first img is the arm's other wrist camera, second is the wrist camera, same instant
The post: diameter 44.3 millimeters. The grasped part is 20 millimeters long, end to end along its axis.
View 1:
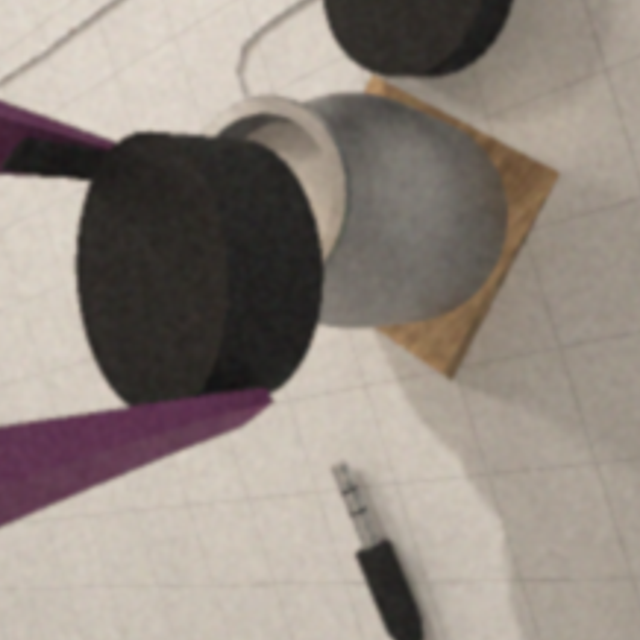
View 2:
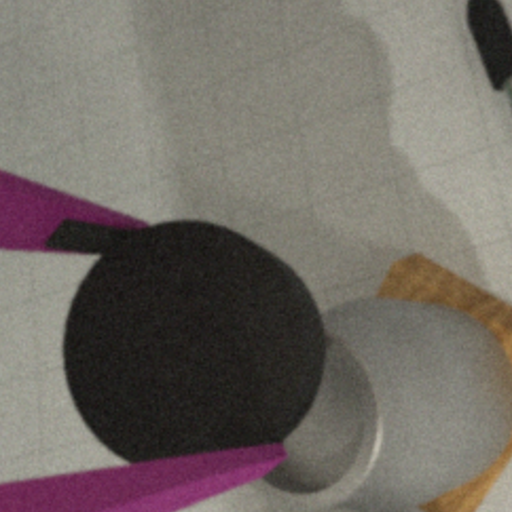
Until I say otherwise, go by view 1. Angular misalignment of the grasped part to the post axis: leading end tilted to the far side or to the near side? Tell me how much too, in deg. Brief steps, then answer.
Leading end at (235, 269)
20 mm back along its center line: (142, 274)
If it were straight, that would be at (167, 268)
The difference has a component of 27.6 px to the far side
At about 4.57 px/mm, that's 27.6 / 4.57 = 6.0 mm
Its back end leans asin(6.0 / 20) = 17° that way, so its leading end points to the near side
Answer: 17° to the near side
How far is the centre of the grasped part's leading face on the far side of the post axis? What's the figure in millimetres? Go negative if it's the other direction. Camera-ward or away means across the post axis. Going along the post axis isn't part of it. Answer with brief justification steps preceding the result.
View 1: leading end at (235, 269), post at (257, 197)
View 2: leading end at (215, 350), post at (295, 416)
Let g be the gap along the axis, d the offset away from view 1's camera, and s the offset downward in view 1
s ≈ 14.8 mm
In view 1 it looks 2.1 mm out along the axis: 0.55 g + 0.83 d - 0.06 s = 2.1
In view 2 it looks 15.0 mm out along the axis: 0.53 g - 0.81 d - 0.24 s = 15.0
Solving: g = 20.1 mm, d = -9.7 mm
Answer: -9.7
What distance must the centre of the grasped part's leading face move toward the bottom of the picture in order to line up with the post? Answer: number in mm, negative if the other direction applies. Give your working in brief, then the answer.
Leading end at (235, 269), post at (257, 197)
Gap along the axis ≈ 20.0 mm
Pushed straight on, it lands at (290, 270)
Its miss has a component of 69.8 px toward the bottom of the picture
Scale that way ≈ 4.72 px/mm
Offset = 69.8 / 4.72 = 14.8 mm
Answer: -14.8
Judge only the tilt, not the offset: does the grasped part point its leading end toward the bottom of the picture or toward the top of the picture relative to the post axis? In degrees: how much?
4° up
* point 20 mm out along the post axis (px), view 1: (200, 189)
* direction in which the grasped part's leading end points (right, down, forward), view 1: [0.75, -0.05, 0.66]
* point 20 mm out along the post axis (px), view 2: (246, 424)
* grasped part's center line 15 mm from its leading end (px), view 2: (189, 348)
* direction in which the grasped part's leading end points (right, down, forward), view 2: [0.22, 0.05, 0.98]
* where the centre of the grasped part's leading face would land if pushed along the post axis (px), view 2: (266, 350)
